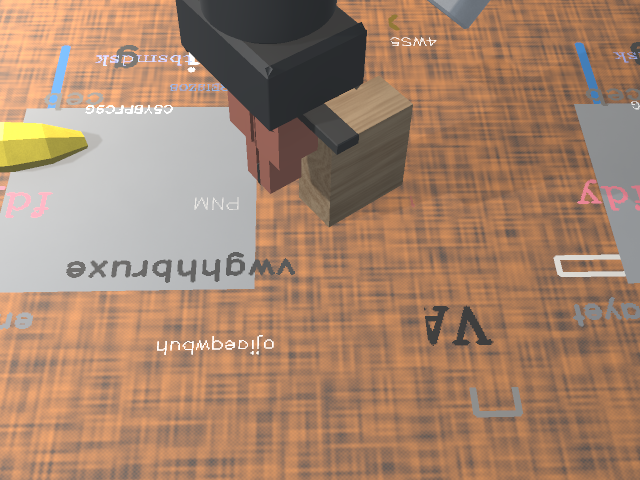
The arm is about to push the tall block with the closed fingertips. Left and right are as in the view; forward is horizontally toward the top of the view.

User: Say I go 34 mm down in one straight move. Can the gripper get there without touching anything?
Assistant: Yes.
